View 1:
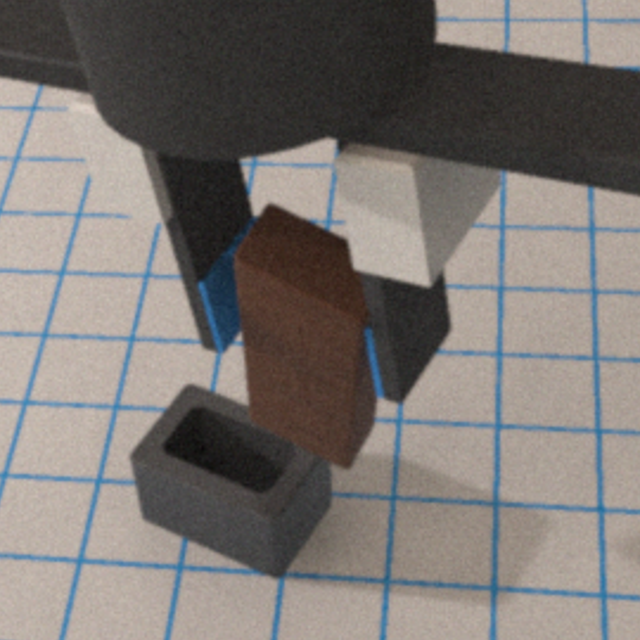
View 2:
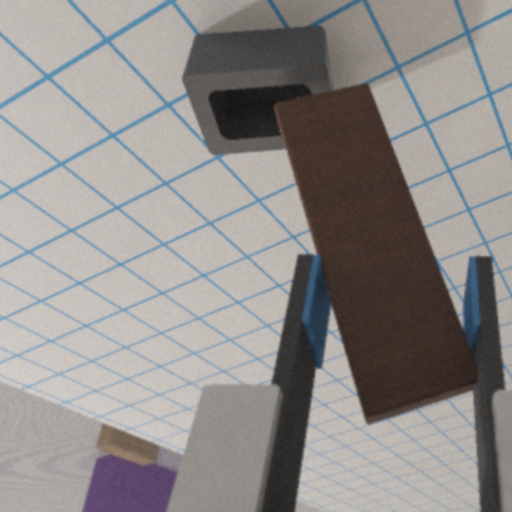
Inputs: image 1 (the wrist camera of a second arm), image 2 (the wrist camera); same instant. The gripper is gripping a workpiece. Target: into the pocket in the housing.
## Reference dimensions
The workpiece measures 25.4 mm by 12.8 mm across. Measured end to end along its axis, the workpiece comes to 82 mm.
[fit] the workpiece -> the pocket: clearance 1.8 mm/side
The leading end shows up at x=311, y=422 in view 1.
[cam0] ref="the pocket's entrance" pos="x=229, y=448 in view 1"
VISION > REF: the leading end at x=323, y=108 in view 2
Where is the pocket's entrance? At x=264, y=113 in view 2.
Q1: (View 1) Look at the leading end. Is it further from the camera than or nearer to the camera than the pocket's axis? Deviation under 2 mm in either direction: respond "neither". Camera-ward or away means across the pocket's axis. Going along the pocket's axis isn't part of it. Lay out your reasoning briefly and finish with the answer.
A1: View 1: leading end at x=311, y=422, pocket at x=229, y=448
View 2: leading end at x=323, y=108, pocket at x=264, y=113
Let g be the gap along the axis, d the offset away from view 1's camera, and s the offset to the right in view 1
s ≈ 19.1 mm
In view 1 it looks 3.6 mm out along the axis: 0.64 g + 0.77 d - 0.03 s = 3.6
In view 2 it looks -4.0 mm out along the axis: 0.55 g - 0.52 d - 0.65 s = -4.0
Solving: g = 11.4 mm, d = -4.1 mm
Answer: nearer
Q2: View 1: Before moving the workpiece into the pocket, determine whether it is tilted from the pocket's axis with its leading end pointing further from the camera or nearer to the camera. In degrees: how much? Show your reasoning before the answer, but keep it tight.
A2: Leading end at x=311, y=422
50 mm back along its center line: x=313, y=334
If it were straight, that would be at x=303, y=257
The difference has a component of 65.2 px nearer to the camera
At about 3.67 px/mm, that's 65.2 / 3.67 = 17.8 mm
Its tail end leans asin(17.8 / 50) = 21° that way, so its leading end points further from the camera
Answer: further, 21°
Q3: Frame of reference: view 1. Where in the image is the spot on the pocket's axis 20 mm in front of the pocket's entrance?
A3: x=222, y=390
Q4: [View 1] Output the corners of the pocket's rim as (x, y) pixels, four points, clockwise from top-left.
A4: x=194, y=402, x=301, y=446, x=265, y=496, x=157, y=450
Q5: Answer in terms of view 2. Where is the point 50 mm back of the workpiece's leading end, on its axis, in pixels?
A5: x=378, y=272
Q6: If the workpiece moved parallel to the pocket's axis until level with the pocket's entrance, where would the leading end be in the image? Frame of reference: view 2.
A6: x=323, y=85
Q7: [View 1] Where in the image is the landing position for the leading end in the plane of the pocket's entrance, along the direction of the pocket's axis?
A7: x=313, y=455
